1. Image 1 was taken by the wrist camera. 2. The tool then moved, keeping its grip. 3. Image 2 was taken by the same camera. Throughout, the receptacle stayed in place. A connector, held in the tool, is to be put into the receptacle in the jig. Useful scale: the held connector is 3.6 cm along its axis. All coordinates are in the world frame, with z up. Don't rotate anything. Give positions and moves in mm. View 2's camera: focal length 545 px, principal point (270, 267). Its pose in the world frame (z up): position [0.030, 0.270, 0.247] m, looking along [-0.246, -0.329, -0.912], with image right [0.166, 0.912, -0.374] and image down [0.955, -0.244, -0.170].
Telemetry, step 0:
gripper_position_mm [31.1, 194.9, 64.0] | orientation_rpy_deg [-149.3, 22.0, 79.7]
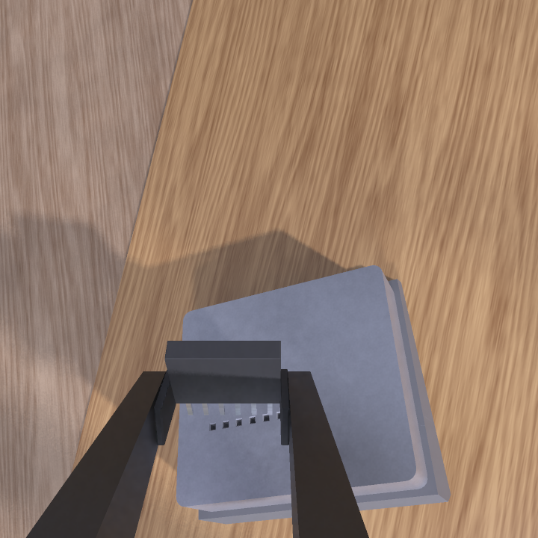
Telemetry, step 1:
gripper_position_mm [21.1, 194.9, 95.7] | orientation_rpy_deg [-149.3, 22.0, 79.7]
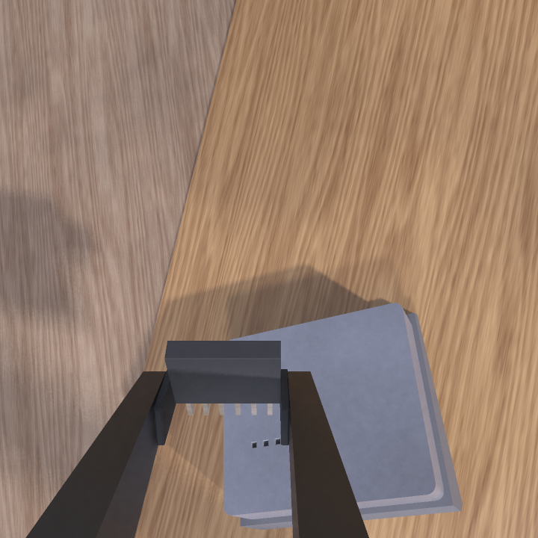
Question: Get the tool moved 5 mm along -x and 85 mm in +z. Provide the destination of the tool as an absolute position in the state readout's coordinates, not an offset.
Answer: [16.1, 194.9, 180.7]
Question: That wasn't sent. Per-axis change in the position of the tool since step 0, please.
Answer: [-10.0, 0.0, 31.7]
